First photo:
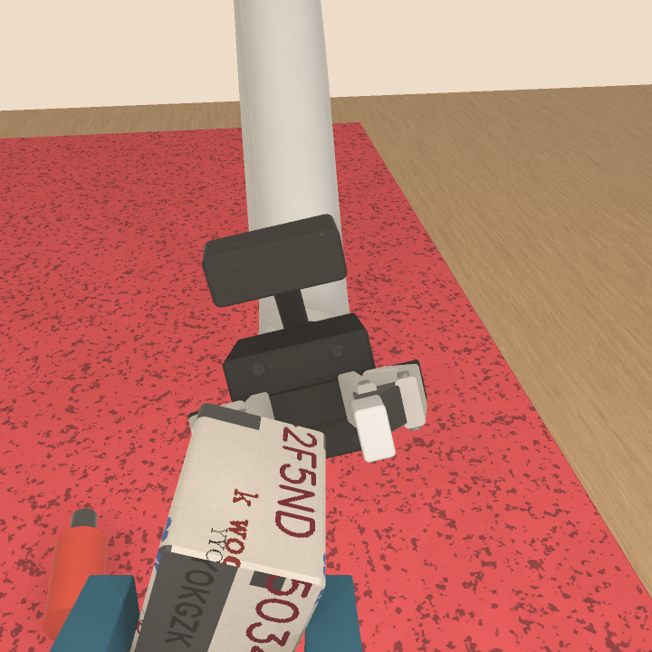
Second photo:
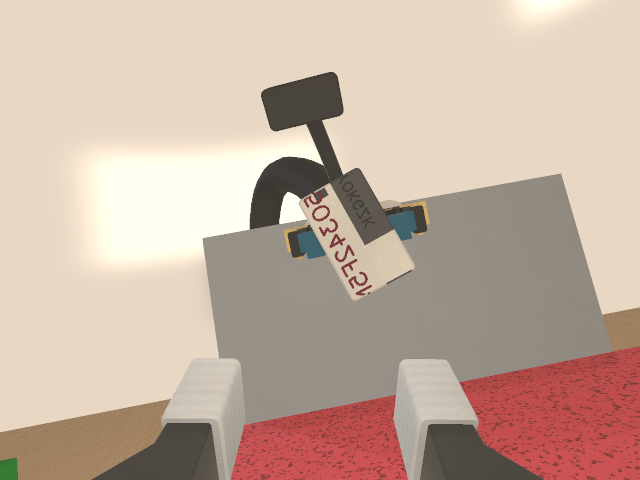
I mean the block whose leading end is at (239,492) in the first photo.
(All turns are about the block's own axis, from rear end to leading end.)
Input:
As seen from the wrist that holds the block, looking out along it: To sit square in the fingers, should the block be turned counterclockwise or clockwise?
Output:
counterclockwise
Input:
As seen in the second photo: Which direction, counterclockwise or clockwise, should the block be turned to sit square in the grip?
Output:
clockwise
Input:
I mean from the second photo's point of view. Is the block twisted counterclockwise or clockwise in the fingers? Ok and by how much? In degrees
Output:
17.9° counterclockwise
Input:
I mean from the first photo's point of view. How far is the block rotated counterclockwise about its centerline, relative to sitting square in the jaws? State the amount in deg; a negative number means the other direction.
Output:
-17.9
